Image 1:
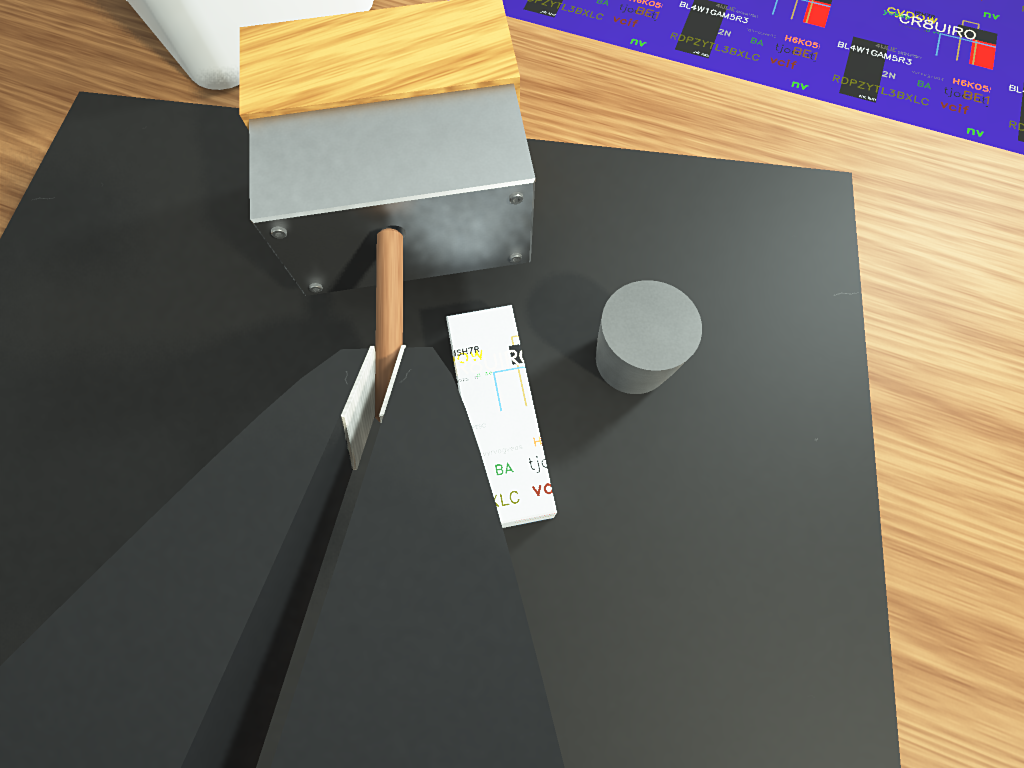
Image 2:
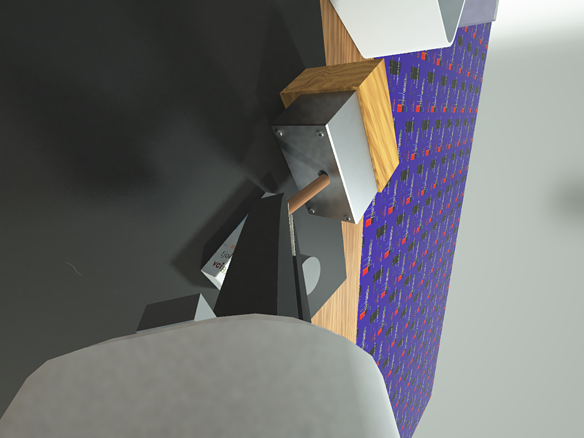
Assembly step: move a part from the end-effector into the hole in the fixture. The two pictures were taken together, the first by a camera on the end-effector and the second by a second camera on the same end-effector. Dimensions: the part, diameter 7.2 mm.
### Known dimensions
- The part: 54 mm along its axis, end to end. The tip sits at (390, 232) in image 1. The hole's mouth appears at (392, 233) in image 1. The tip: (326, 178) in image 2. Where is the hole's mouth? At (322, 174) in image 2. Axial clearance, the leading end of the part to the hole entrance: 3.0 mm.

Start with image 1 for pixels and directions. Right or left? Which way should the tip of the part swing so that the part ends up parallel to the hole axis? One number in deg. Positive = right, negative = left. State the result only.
-6.2
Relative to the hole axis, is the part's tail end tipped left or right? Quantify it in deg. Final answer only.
left, 6.2°
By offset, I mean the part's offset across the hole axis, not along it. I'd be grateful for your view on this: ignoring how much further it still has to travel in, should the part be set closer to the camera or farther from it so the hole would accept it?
farther
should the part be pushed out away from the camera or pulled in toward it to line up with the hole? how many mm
pushed out away from the camera, 4.6 mm
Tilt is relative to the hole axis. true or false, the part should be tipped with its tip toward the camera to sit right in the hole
false
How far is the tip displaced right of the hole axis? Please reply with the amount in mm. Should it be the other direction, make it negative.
-0.8
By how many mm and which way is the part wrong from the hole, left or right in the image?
0.8 mm left
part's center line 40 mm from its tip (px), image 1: (389, 370)
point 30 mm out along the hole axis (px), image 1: (403, 324)
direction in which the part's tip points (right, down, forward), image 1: [-0.03, -0.98, 0.17]
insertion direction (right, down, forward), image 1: [-0.16, -0.93, 0.34]
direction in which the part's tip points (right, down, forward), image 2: [0.71, -0.56, 0.43]
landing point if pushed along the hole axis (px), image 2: (329, 175)
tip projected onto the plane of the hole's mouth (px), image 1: (389, 223)
